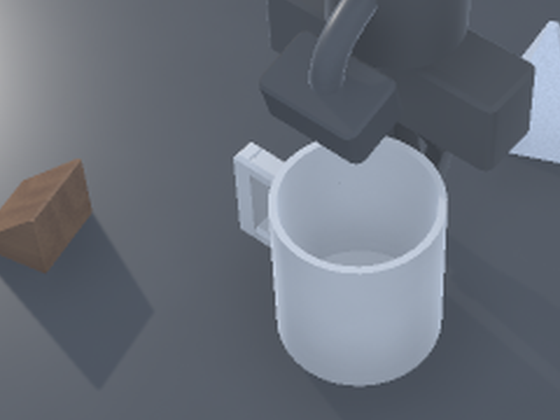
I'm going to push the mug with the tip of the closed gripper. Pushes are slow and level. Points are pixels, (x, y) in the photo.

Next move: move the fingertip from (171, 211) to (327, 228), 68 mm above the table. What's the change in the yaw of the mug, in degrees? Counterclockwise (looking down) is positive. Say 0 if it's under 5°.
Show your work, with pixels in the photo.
In the photo, it goes mostly right.
The center of mass is at (347, 262). Projected to the push's height, it's at (346, 218).
The push's line passes below the center of mass.
Pushing right, below the center of mass, turns it counterclockwise.
Answer: 27
